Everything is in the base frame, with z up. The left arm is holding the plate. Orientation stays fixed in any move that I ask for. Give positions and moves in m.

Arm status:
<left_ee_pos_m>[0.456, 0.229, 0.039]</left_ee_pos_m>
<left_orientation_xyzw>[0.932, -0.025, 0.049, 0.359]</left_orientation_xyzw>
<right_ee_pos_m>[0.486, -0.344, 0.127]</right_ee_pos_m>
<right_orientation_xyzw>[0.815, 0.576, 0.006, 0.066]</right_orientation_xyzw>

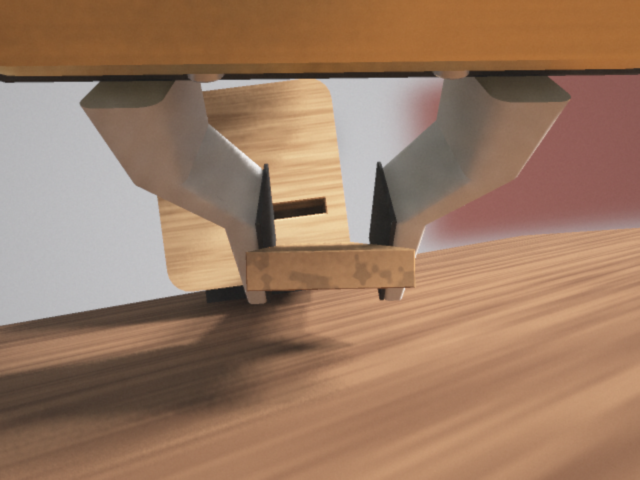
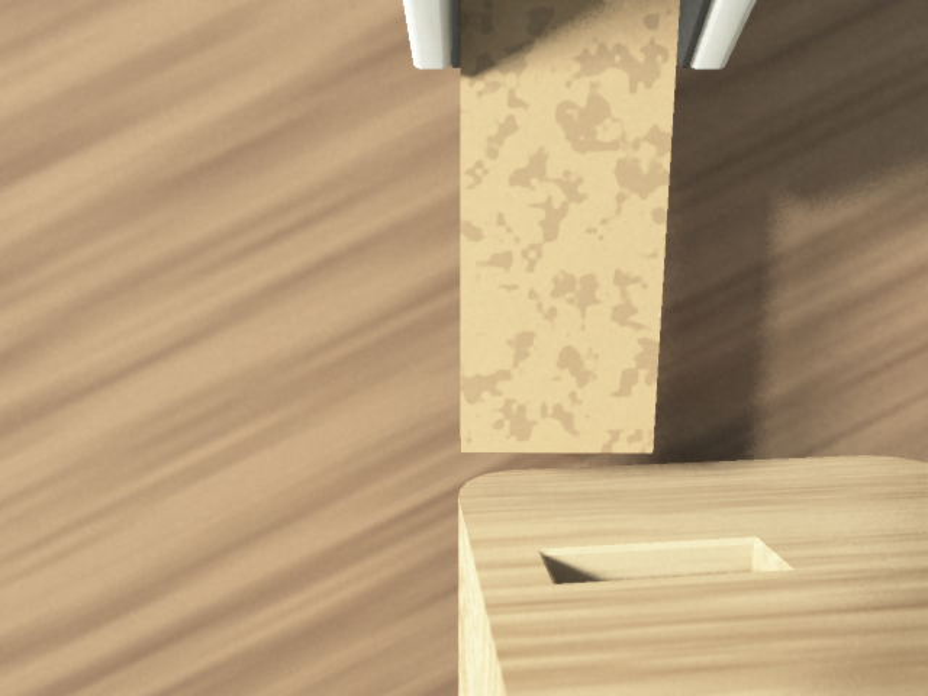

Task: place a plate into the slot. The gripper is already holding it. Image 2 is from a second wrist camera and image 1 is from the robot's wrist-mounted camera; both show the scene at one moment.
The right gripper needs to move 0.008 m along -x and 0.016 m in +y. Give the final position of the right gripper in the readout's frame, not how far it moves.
[0.478, -0.328, 0.127]
